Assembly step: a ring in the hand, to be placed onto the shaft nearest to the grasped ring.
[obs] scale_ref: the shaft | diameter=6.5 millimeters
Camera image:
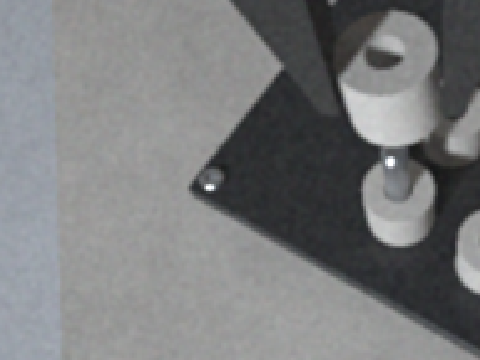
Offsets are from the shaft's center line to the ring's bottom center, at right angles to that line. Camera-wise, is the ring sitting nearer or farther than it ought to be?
nearer
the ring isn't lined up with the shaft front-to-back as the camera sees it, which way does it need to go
back, away from the camera
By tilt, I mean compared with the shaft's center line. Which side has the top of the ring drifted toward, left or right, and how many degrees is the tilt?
Left, 5°
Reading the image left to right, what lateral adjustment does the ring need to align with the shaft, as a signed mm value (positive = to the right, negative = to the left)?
-1.6 mm
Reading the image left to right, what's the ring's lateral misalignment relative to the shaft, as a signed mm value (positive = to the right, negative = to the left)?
+1.6 mm
